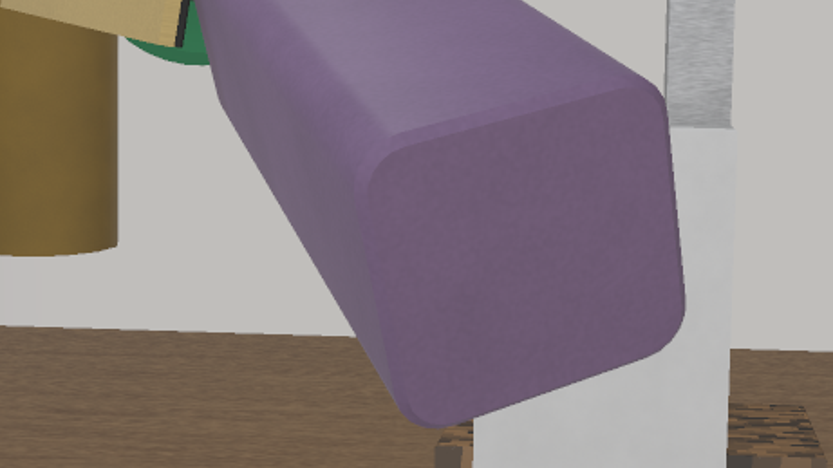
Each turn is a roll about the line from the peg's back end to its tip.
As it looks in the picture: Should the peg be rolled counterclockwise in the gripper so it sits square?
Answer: no

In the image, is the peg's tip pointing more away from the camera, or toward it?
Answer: toward

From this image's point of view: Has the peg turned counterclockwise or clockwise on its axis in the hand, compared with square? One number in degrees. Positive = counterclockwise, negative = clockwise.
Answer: 22.6
